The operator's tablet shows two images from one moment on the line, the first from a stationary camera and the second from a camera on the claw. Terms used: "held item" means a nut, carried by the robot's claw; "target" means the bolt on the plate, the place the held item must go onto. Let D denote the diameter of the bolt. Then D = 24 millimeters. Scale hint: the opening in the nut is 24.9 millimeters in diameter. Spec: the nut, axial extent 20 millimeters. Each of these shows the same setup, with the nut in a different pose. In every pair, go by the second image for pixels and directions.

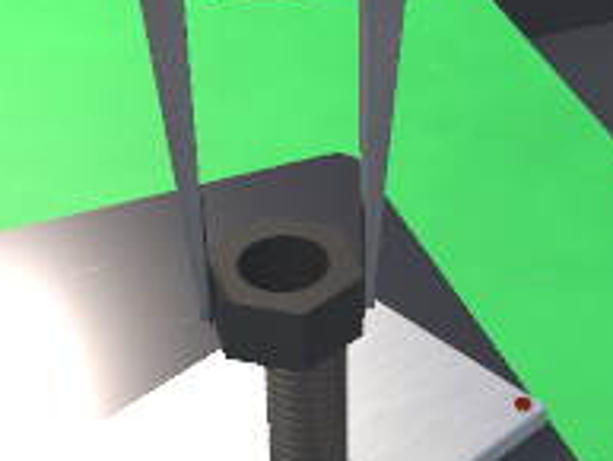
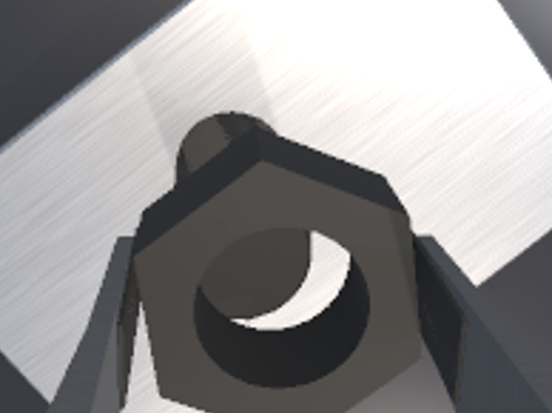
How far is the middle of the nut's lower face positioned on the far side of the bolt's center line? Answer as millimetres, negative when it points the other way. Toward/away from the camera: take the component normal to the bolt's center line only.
1.3
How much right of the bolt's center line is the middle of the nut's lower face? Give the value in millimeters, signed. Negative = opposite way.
5.0
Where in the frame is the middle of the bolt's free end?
(240, 255)

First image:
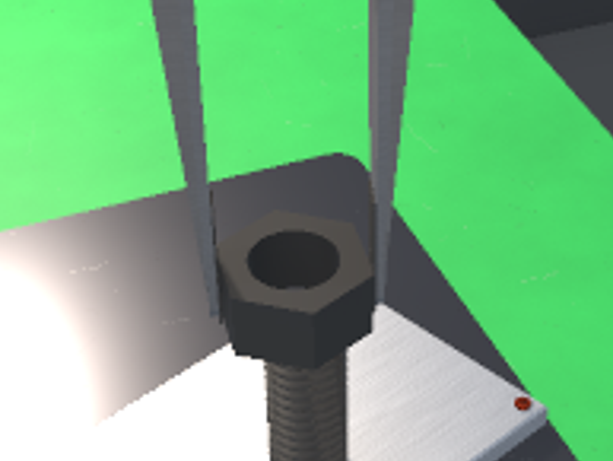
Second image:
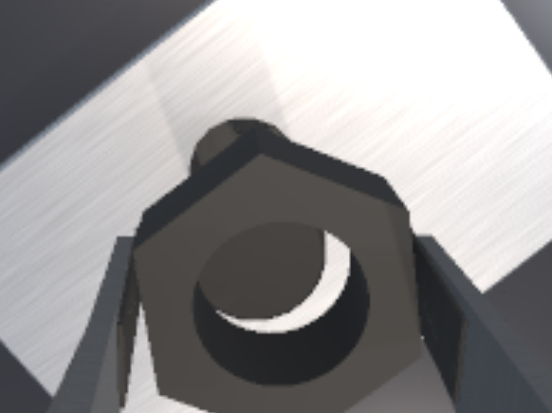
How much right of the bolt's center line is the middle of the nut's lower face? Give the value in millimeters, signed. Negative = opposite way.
2.6
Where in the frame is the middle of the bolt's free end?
(256, 257)

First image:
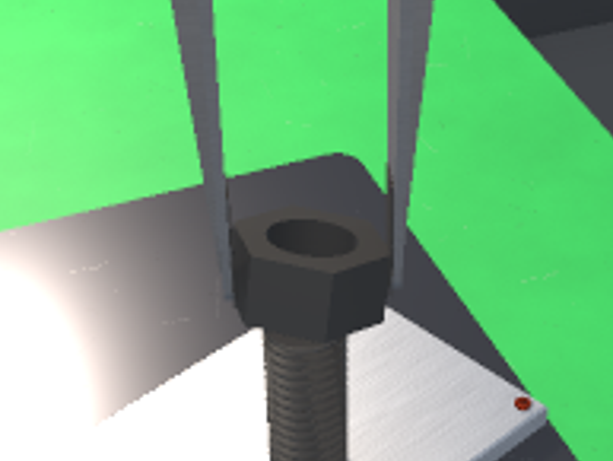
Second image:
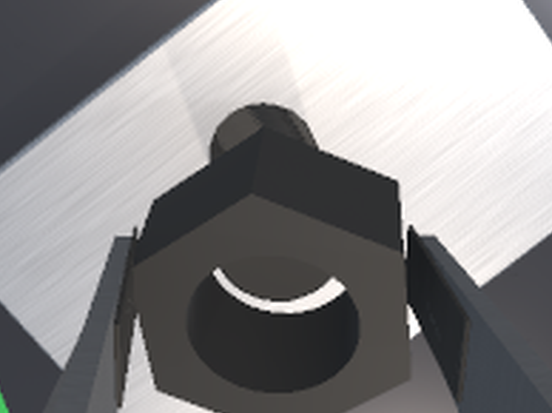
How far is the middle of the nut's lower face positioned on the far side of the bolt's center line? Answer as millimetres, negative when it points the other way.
-0.3
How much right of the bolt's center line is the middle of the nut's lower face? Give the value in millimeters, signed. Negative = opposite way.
-0.1
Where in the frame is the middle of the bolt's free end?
(281, 239)

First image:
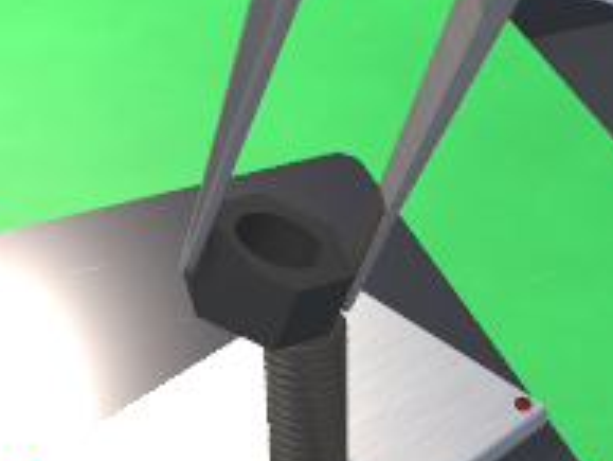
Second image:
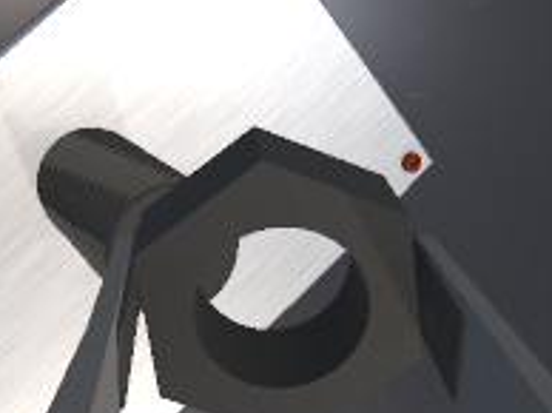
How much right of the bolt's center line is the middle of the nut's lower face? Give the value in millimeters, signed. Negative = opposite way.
13.3
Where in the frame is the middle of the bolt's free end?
(175, 252)
